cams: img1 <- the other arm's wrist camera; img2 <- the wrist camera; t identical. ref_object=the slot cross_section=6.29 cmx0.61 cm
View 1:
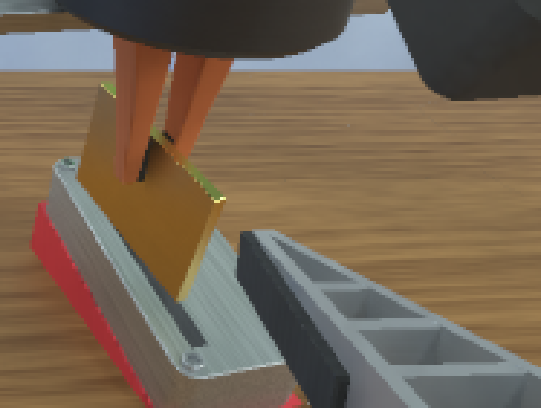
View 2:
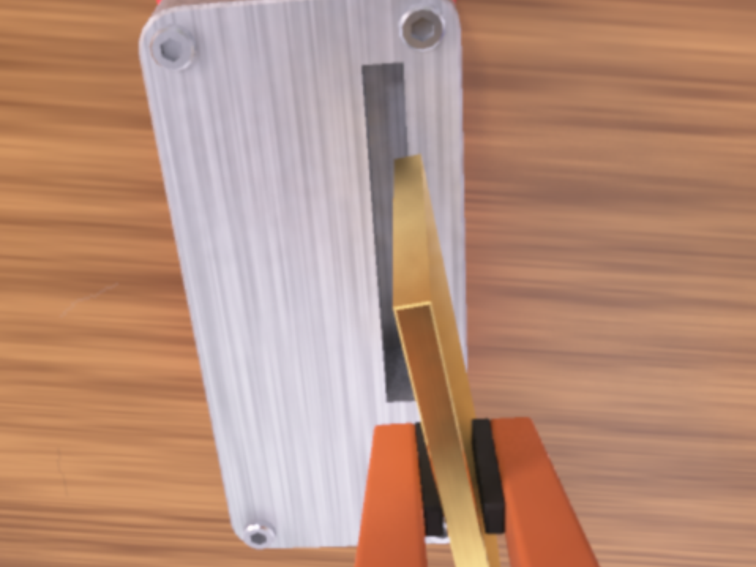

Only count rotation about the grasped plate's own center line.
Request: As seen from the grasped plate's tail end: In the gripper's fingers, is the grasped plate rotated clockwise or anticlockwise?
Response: Anticlockwise
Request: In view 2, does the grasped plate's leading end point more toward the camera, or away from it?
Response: Away
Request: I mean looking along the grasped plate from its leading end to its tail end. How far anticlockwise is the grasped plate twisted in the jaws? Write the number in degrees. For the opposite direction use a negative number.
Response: -8
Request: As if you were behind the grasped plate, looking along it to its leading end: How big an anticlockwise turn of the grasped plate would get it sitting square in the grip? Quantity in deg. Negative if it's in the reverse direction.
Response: -8
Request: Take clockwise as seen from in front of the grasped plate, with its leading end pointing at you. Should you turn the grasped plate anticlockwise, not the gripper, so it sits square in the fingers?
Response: Yes
